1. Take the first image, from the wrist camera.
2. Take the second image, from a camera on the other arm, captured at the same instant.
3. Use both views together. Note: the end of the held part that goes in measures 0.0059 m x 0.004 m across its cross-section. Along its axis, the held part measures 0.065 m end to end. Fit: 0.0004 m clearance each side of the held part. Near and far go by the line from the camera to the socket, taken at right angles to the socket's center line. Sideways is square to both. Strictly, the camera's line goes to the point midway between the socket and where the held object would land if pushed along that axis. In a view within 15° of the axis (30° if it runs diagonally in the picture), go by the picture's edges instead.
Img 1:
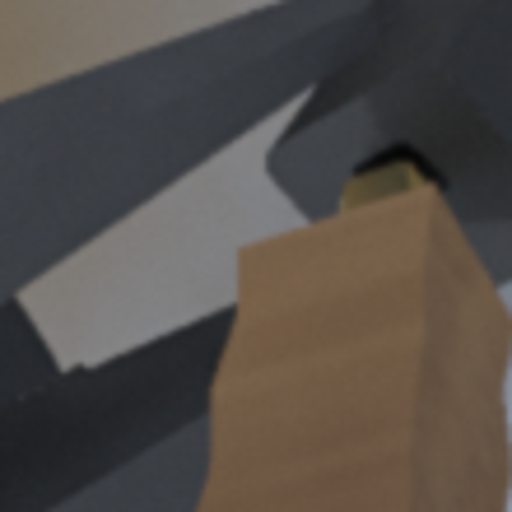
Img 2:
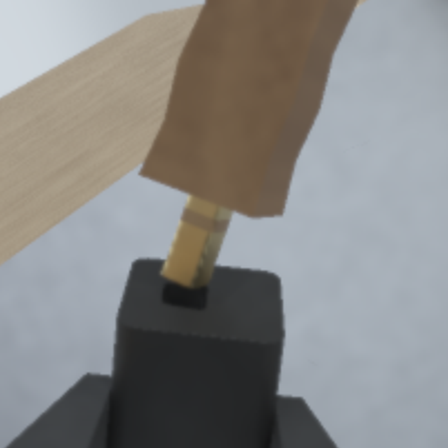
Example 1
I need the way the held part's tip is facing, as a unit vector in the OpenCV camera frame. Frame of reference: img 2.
[-0.33, 0.94, 0.03]
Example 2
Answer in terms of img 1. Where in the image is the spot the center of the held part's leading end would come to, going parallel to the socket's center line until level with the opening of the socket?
[396, 176]
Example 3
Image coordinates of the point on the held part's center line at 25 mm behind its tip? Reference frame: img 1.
[360, 470]
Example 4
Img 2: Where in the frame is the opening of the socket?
[184, 294]
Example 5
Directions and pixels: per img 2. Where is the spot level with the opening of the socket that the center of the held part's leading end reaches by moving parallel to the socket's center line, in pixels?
[182, 294]
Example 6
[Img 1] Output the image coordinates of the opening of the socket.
[398, 179]
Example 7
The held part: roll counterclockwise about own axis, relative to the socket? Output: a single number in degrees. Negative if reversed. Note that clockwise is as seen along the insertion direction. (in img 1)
-18
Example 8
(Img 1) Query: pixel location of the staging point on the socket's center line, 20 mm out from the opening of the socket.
[276, 371]
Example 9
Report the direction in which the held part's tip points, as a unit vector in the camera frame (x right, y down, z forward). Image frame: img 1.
[0.08, -0.59, 0.80]
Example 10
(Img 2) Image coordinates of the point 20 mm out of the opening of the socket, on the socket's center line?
[203, 112]
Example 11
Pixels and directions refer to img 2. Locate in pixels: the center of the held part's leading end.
[184, 279]
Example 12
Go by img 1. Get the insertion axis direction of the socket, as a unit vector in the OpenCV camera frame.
[0.39, -0.53, 0.75]
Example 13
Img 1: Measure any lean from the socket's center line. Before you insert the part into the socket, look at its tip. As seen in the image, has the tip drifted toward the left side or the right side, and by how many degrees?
The left side, 17 degrees
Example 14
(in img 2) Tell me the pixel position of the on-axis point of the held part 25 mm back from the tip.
[262, 55]
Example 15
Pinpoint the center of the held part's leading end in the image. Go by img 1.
[386, 191]
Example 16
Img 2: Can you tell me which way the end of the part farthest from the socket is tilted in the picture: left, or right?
Right
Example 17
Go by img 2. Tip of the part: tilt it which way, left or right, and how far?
13° to the right
